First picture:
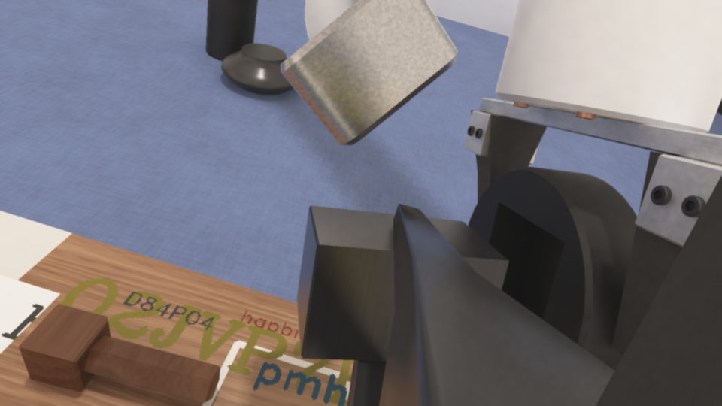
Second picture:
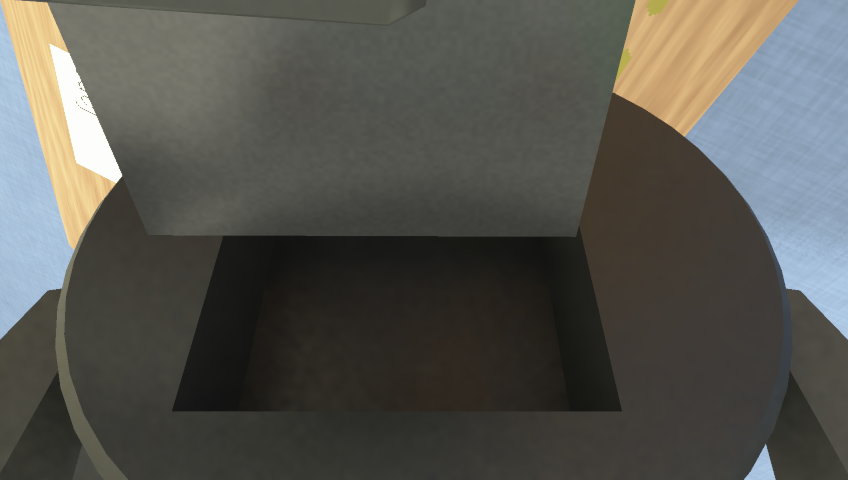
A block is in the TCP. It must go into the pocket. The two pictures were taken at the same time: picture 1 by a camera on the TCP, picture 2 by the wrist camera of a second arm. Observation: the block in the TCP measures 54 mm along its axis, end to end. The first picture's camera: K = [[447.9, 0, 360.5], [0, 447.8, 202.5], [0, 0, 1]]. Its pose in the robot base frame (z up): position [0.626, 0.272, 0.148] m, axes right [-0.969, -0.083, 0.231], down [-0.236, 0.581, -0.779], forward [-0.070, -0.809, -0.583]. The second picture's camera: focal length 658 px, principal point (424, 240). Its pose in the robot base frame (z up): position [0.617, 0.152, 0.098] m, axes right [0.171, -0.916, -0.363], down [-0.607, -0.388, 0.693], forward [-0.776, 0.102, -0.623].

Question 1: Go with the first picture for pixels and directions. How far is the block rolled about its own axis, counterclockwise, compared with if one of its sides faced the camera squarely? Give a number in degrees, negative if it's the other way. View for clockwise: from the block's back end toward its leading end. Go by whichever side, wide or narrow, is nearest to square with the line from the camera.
-25

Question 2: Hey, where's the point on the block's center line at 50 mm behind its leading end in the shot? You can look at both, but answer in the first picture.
(319, 276)

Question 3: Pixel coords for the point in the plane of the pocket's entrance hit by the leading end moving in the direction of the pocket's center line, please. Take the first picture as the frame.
(513, 289)

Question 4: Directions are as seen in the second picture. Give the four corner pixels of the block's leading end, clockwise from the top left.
(238, 28), (523, 30), (565, 236), (160, 234)

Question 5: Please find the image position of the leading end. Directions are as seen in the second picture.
(373, 114)

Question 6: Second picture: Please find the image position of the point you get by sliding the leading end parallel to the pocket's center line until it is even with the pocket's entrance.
(380, 221)

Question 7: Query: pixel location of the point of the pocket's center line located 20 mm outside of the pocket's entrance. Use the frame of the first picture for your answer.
(456, 271)

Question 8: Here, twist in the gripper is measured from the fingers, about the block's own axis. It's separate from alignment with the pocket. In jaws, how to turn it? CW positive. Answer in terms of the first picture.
+4°

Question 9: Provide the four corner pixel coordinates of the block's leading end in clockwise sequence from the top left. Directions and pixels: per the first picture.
(464, 223), (509, 262), (482, 361), (445, 306)

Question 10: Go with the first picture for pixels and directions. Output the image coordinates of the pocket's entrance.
(512, 275)

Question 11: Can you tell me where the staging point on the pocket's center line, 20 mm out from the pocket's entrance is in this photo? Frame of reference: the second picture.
(396, 88)

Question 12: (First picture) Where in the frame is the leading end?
(473, 287)

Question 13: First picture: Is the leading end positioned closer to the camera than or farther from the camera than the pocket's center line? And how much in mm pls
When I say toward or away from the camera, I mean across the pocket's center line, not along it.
Closer, 0.6 mm

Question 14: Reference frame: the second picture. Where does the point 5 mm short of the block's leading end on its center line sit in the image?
(371, 69)

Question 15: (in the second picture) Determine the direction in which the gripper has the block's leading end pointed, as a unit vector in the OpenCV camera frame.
[-0.01, 0.69, 0.73]

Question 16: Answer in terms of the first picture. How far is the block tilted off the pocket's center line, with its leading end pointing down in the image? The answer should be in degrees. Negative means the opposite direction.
1

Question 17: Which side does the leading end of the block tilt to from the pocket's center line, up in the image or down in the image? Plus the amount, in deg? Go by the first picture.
Down, 1 degree

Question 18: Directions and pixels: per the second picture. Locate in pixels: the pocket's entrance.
(402, 247)
